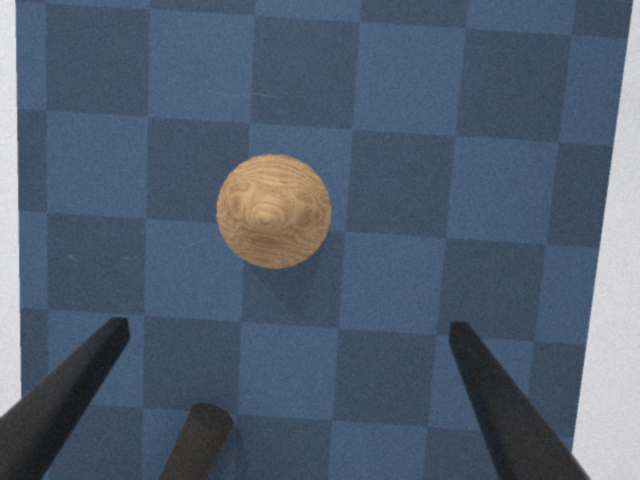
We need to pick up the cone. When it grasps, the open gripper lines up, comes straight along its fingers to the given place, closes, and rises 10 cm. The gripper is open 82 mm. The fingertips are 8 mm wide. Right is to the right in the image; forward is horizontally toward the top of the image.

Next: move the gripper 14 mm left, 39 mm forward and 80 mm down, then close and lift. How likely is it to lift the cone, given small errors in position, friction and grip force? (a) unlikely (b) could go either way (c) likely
a

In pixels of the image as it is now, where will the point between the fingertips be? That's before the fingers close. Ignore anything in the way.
(267, 174)

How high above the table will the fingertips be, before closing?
21 mm

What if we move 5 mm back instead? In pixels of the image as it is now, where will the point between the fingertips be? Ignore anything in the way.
(288, 348)

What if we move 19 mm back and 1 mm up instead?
(288, 403)
